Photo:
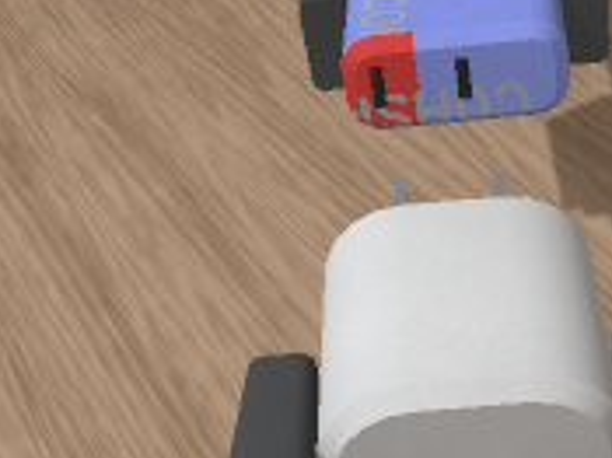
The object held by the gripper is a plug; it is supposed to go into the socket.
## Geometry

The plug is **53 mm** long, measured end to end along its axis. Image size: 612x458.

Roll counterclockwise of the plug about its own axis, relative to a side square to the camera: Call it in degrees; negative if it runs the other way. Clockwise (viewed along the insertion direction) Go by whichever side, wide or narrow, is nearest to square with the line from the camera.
0.0
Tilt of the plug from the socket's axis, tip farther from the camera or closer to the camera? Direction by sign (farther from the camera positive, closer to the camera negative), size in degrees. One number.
1.3
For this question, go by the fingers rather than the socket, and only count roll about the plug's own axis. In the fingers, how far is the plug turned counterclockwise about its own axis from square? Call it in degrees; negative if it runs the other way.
0.0
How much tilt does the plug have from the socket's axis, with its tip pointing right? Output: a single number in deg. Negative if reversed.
-2.1
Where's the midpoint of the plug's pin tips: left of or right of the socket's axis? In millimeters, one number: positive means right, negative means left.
4
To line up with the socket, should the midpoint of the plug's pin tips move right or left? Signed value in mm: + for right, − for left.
-4
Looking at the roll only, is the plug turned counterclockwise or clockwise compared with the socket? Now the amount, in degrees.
clockwise, 2.3 deg
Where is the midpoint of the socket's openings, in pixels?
x=420, y=83
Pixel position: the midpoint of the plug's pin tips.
x=451, y=193
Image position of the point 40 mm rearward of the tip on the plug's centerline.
x=468, y=391
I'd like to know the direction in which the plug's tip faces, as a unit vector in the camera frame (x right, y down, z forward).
[-0.06, -0.64, 0.77]
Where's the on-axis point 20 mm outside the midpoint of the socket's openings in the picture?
x=419, y=155
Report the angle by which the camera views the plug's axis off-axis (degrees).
32.1 deg
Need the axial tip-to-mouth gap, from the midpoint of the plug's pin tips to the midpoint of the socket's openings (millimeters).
30 mm
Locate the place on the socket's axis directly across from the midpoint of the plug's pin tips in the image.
x=418, y=196
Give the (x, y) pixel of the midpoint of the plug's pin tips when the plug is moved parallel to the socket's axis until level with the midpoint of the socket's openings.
x=449, y=80
